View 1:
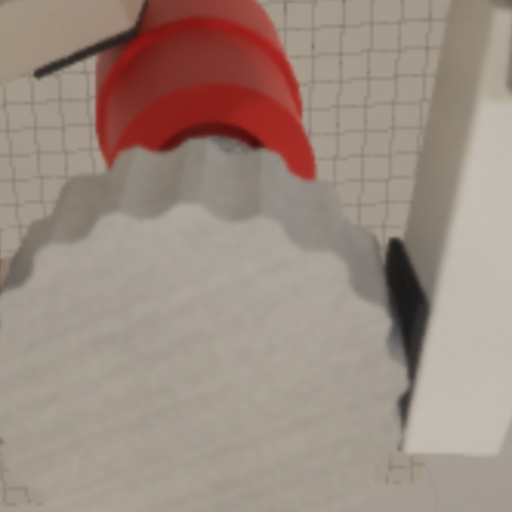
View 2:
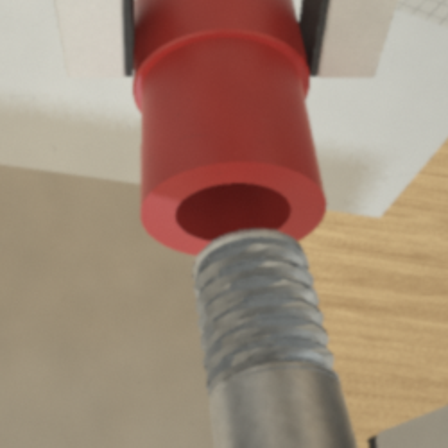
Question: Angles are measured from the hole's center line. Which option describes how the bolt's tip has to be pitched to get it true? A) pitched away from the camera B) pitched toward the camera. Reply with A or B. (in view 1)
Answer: B

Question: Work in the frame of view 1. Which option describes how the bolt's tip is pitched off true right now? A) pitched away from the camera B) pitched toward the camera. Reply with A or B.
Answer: A

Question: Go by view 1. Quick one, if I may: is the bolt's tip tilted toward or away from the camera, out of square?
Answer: Away

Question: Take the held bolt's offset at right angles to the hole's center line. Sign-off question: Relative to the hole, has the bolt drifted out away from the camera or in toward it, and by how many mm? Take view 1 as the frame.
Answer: In toward the camera, 1.6 mm

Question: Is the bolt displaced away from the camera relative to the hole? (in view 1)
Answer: No

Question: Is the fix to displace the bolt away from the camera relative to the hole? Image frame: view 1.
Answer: Yes

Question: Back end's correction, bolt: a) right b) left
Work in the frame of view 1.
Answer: a
